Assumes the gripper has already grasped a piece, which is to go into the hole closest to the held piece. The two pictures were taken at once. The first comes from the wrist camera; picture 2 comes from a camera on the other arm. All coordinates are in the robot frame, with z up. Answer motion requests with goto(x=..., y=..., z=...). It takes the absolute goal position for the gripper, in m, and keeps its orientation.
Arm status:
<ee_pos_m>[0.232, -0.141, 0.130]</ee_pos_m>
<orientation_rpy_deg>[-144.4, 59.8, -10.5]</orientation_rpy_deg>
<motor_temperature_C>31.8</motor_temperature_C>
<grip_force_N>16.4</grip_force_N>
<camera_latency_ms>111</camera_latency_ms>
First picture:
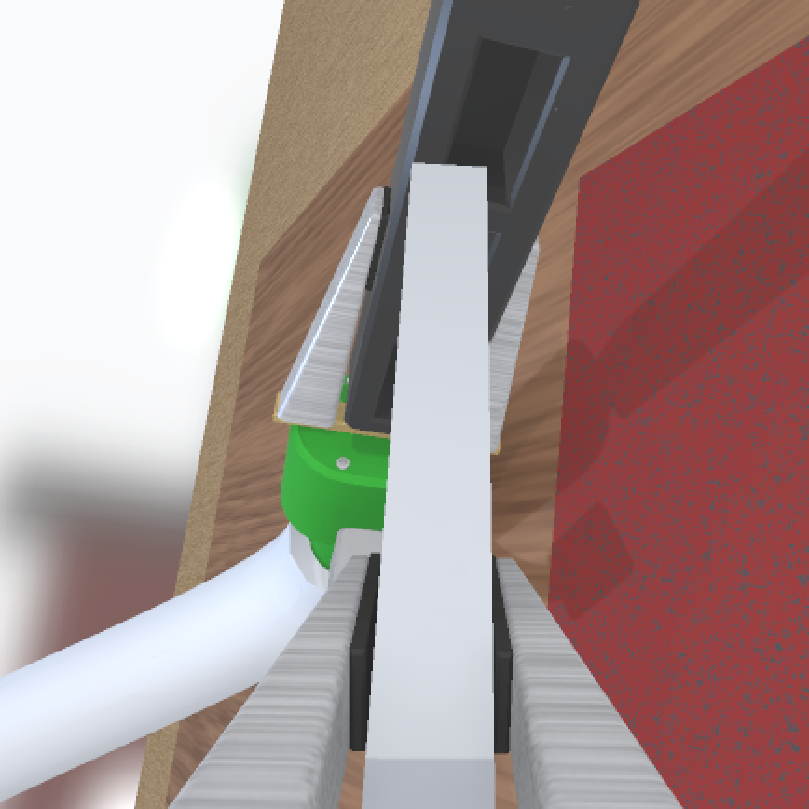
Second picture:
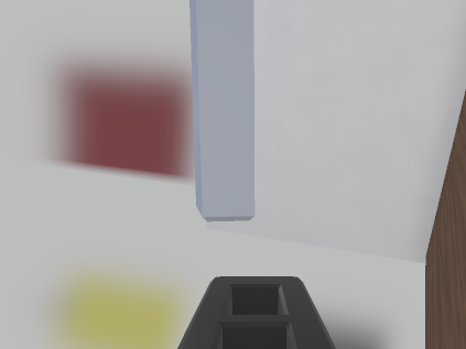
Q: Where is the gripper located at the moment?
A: [0.232, -0.141, 0.130]
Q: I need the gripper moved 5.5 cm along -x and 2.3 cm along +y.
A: goto(x=0.177, y=-0.118, z=0.130)
